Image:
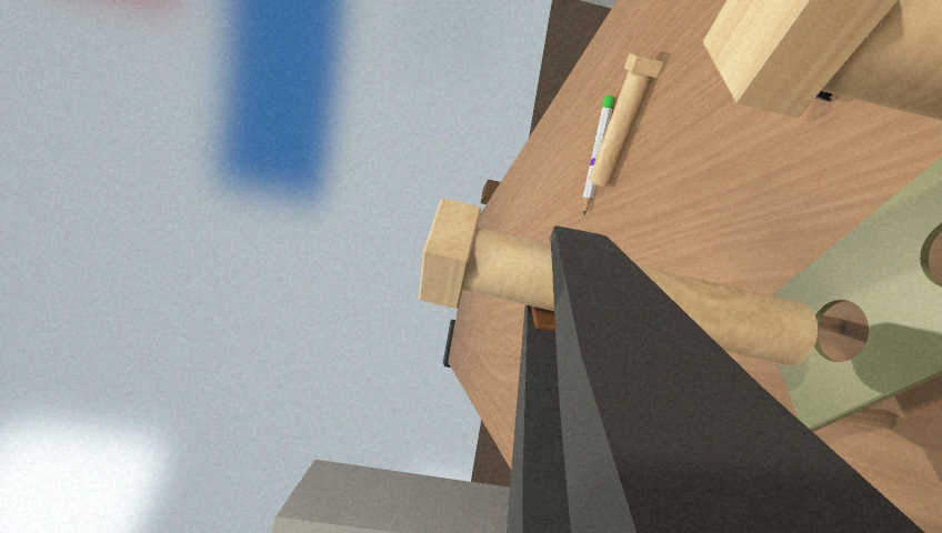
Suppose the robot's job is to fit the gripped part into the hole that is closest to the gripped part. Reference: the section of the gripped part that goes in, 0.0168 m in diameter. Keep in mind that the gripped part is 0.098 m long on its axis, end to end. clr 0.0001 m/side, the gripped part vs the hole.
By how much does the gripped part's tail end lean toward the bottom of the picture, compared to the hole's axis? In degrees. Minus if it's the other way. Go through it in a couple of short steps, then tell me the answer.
Tip at [792, 333]
50 mm back along its center line: [606, 290]
If it were straight, that would be at [611, 299]
The difference has a component of 8.0 px toward the top of the picture
At about 3.89 px/mm, that's 8.0 / 3.89 = 2.1 mm
Its tail end leans asin(2.1 / 50) = 2° that way, so its tip points toward the bottom of the picture
Answer: -2
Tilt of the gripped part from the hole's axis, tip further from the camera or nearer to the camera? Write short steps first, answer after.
If it were straight, the gripped part would be seen about 49° from end-on
It's seen about 54° from end-on
Its tail end leans 54 - 49 = 5° further from the camera, so its tip points nearer to the camera
Answer: nearer
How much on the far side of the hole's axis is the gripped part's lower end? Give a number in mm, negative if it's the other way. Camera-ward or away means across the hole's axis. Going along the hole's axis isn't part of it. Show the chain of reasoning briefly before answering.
Tip at [792, 333], hole at [837, 330]
Gap along the axis ≈ 15.4 mm
Pushed straight in, it lands at [845, 343]
Its miss has a component of 9.6 px nearer to the camera
Scale that way ≈ 3.45 px/mm
Offset = 9.6 / 3.45 = 2.8 mm
Answer: -2.8
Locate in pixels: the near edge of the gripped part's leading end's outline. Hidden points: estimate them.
[816, 338]
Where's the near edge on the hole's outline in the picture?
[868, 335]
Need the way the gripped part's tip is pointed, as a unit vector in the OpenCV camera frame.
[0.97, 0.23, 0.00]
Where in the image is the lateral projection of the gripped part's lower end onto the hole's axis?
[786, 320]
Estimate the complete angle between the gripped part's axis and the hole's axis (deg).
6°
